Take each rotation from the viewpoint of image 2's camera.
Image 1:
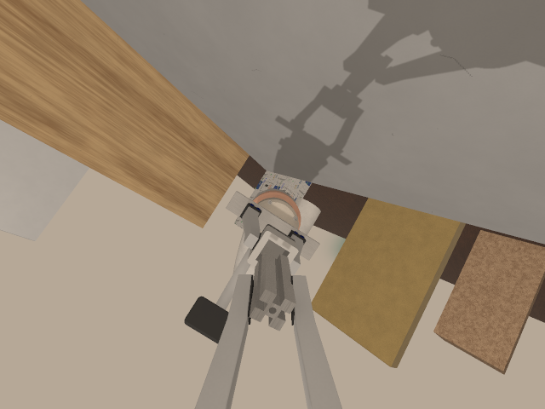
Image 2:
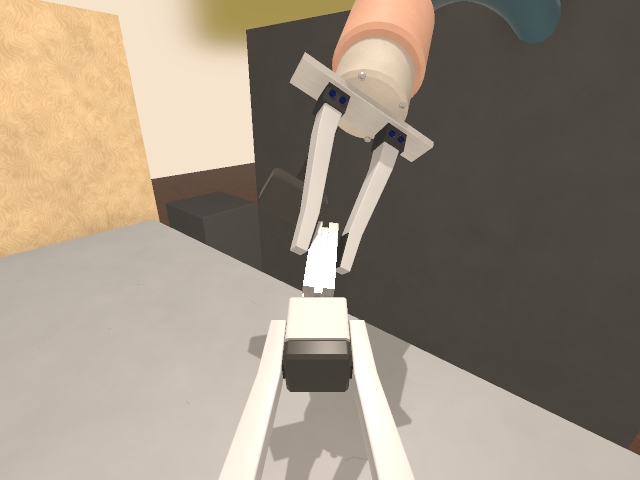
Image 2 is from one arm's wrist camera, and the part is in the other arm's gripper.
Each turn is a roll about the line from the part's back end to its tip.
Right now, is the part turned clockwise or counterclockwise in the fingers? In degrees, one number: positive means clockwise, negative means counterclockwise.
-27
